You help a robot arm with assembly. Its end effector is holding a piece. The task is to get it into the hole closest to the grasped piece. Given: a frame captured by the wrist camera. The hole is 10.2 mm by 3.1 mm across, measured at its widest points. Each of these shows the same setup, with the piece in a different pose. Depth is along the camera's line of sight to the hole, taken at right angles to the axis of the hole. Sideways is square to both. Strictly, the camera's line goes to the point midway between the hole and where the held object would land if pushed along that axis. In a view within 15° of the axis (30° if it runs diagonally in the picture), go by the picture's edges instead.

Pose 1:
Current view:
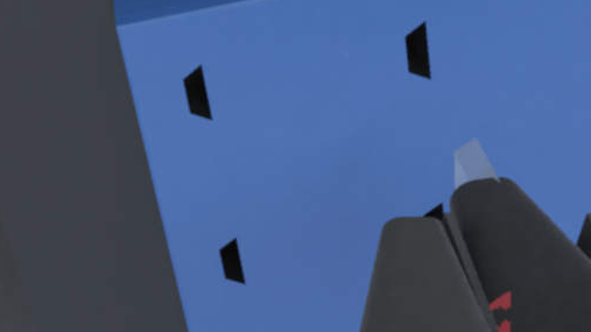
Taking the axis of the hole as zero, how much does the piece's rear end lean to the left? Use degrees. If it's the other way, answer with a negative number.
0.0
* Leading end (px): (464, 167)

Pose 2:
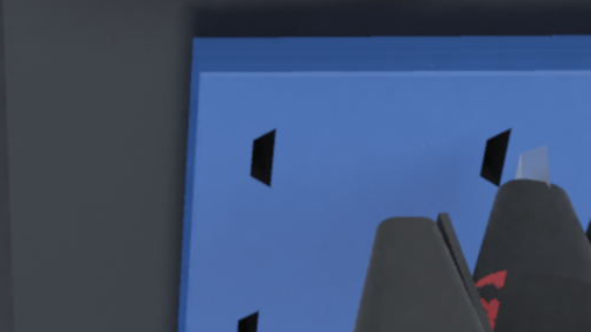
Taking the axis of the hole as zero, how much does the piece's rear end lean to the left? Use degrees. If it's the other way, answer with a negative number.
14.2
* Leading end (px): (528, 172)

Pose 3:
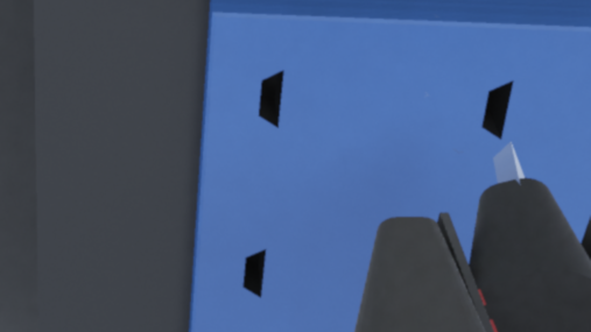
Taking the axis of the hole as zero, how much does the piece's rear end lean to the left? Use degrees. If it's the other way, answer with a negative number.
5.7
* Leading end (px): (510, 172)

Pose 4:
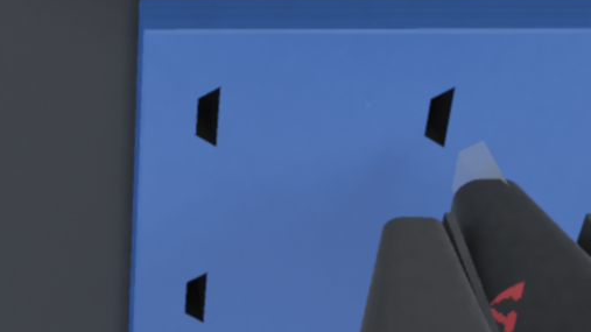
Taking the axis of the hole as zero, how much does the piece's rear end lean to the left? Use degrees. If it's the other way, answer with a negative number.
0.0
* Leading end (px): (465, 169)

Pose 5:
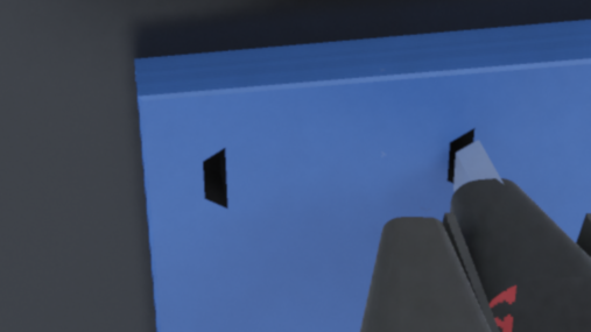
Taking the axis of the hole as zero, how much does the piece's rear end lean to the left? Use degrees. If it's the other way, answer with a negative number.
-0.1
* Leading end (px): (465, 169)

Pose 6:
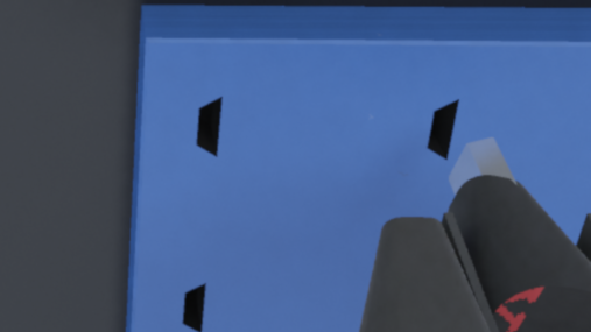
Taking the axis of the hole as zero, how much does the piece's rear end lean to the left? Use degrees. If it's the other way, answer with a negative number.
2.0
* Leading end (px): (467, 162)

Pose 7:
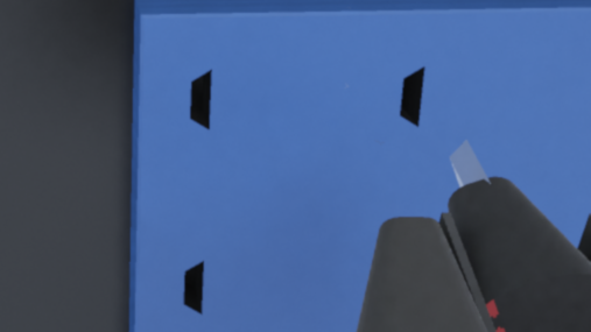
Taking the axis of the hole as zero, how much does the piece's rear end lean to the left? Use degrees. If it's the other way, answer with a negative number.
1.7
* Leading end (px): (465, 169)

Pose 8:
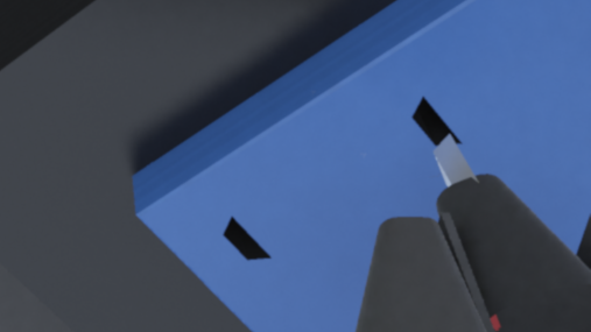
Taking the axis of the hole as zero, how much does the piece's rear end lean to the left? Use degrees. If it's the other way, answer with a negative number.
-2.2
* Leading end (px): (449, 162)
